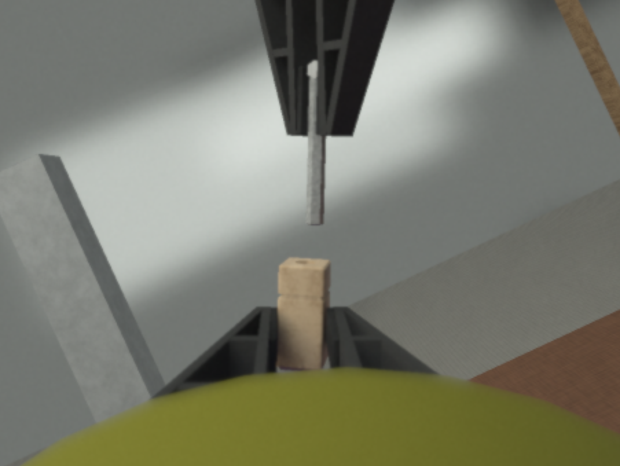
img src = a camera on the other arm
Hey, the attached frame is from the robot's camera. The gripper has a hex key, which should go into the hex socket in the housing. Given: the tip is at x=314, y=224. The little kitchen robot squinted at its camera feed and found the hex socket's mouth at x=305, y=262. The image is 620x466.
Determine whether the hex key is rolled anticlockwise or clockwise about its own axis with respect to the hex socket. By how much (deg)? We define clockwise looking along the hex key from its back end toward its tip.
Hard to tell from this view: probably between 36° clockwise and 0°. A closer look or another angle would help.

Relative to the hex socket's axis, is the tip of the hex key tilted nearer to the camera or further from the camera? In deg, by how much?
0°

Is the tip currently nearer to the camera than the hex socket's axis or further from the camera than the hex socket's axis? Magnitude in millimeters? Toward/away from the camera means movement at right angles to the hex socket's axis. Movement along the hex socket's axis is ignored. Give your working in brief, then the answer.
Tip at x=314, y=224, hex socket at x=305, y=262
Gap along the axis ≈ 7.4 mm
Pushed straight in, it lands at x=314, y=253
Its miss has a component of 8.8 px further from the camera
Scale that way ≈ 0.71 px/mm
Offset = 8.8 / 0.71 = 12.4 mm
Answer: further, 12.4 mm

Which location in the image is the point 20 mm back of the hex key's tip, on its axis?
x=316, y=144

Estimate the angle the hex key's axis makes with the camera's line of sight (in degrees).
83°

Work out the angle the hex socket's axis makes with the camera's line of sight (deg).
80°

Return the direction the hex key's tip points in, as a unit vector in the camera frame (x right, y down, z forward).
[-0.03, 1.00, 0.04]

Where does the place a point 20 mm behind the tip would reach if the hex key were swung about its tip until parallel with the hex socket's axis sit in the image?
x=316, y=144

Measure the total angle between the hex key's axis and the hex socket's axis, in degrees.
0°
